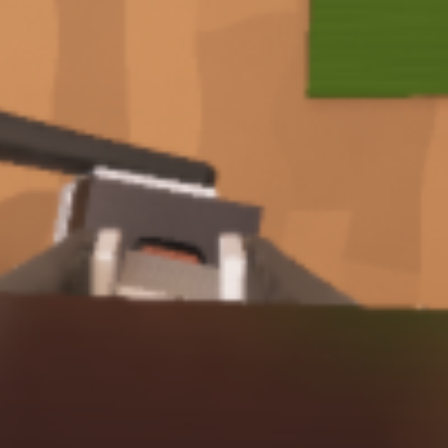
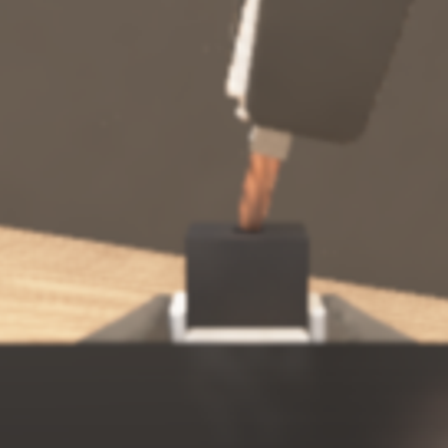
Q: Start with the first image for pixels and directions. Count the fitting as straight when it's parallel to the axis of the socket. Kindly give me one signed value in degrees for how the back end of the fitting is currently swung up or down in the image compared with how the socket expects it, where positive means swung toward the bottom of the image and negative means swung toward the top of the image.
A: +11°
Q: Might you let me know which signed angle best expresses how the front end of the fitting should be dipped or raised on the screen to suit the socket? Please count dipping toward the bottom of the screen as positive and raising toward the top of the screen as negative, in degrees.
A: +11°
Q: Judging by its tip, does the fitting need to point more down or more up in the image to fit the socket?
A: down
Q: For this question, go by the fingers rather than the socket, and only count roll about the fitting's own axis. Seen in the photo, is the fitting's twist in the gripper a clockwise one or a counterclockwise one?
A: It's a clockwise twist.
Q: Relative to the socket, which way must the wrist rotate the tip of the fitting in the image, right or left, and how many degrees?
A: Left, 14 degrees
